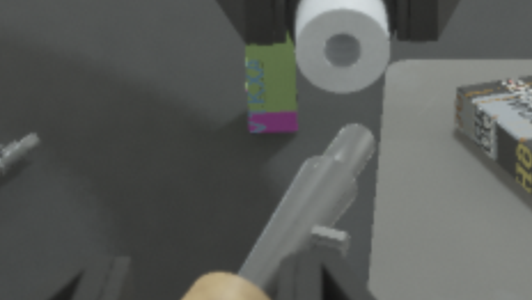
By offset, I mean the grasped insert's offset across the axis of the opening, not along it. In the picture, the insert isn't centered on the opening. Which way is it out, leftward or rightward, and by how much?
Rightward, 1.3 mm
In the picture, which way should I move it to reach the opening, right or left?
left
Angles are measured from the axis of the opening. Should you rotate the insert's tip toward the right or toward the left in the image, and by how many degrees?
Toward the left, 24°
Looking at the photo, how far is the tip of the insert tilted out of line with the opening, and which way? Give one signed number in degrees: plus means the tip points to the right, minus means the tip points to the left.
24°
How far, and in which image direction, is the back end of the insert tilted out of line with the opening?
24° to the left
